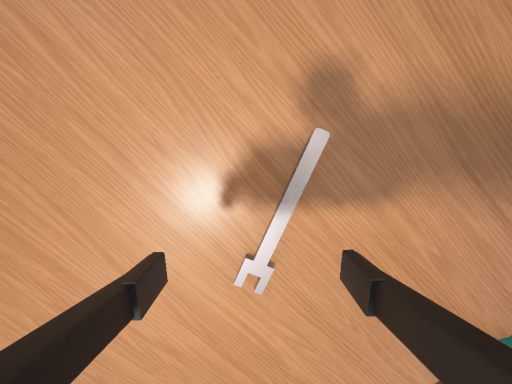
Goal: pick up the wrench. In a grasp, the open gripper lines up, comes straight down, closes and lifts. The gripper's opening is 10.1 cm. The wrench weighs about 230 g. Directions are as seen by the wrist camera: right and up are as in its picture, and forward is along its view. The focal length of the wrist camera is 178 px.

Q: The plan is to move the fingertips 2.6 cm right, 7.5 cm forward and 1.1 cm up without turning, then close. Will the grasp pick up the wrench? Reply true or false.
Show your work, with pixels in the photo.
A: Open fingertips: [230, 223] and [330, 222]
Their height above the table: 1.2 cm
Way in: clear.
Between the pads: nothing. They close 0.3 cm short of it.
Answer: false
